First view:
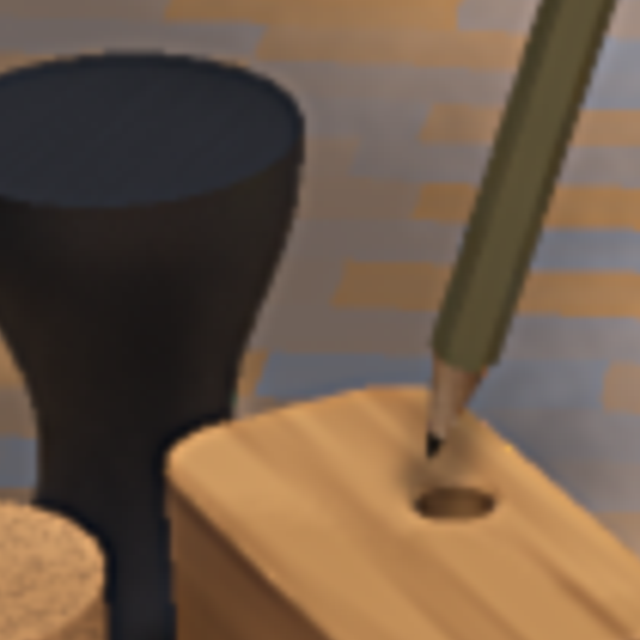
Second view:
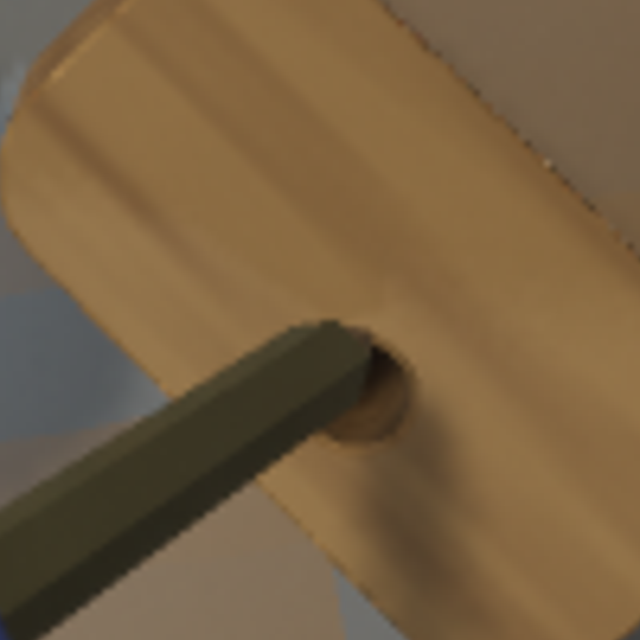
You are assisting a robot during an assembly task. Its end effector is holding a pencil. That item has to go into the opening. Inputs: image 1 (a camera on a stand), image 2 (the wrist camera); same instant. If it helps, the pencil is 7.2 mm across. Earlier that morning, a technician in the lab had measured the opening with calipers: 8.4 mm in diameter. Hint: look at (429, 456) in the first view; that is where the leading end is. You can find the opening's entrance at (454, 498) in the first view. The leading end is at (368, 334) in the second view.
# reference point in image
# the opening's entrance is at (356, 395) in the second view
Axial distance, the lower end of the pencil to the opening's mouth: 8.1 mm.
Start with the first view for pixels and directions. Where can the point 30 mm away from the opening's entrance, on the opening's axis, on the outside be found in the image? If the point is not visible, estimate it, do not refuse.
(445, 237)

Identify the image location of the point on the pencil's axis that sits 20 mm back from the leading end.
(482, 294)

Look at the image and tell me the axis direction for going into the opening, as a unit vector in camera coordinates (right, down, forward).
[-0.01, 0.87, 0.50]

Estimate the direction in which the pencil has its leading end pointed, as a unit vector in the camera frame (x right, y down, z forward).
[-0.31, 0.79, 0.53]

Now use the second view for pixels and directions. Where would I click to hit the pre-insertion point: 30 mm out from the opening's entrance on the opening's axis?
(383, 477)

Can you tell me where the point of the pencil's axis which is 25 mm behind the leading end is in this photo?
(278, 395)

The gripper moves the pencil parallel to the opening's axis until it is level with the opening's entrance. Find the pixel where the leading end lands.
(361, 316)

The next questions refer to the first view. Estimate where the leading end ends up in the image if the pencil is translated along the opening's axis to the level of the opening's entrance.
(432, 526)

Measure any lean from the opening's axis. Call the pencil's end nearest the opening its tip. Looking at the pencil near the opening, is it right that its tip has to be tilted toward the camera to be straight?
Yes

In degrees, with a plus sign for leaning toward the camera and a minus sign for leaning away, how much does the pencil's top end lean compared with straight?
+5°

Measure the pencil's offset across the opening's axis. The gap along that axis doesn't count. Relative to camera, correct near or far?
Far

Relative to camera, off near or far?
Near

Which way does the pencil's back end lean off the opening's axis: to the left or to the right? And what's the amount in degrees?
17 degrees right

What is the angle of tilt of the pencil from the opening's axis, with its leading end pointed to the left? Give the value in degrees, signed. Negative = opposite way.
17
